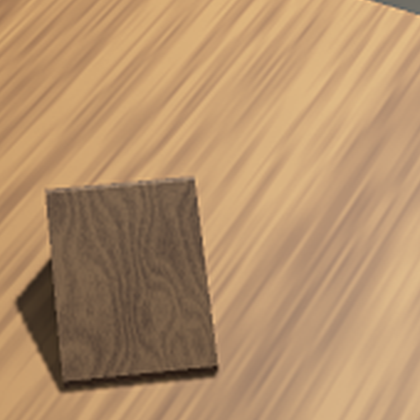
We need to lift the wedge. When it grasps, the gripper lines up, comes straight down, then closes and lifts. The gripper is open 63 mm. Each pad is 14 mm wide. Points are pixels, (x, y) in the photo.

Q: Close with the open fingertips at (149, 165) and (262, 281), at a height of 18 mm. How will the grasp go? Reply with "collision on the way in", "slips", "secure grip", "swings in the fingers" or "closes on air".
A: slips
